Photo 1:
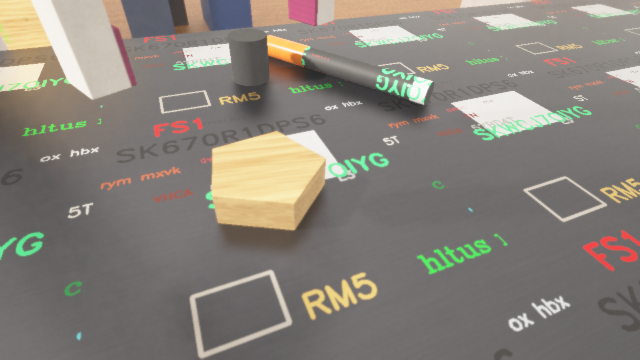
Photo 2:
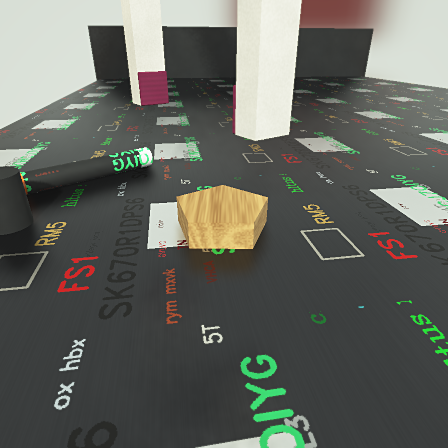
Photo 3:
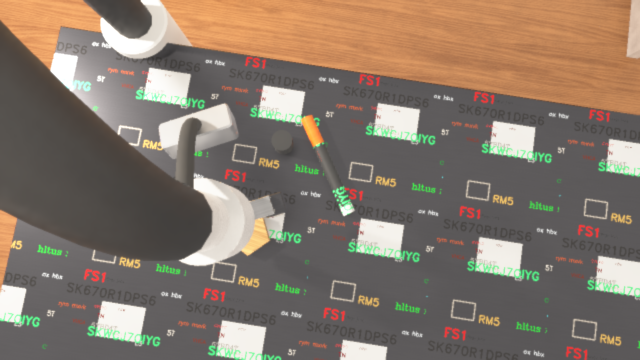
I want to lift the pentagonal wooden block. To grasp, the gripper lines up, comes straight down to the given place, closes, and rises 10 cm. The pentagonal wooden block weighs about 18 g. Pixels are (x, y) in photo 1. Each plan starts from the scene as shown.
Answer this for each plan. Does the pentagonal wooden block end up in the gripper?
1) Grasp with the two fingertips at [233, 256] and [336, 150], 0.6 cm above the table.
Yes.
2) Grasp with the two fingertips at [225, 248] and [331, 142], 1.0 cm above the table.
Yes.
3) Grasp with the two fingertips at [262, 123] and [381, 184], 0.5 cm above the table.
No.
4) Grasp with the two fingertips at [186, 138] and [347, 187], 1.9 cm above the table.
No.
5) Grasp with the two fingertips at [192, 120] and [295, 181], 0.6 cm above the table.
No.
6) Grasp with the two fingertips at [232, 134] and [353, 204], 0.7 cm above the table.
Yes.
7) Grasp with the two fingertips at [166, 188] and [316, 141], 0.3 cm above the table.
Yes.
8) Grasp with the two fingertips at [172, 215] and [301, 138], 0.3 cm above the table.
Yes.
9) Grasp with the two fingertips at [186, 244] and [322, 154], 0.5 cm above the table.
Yes.
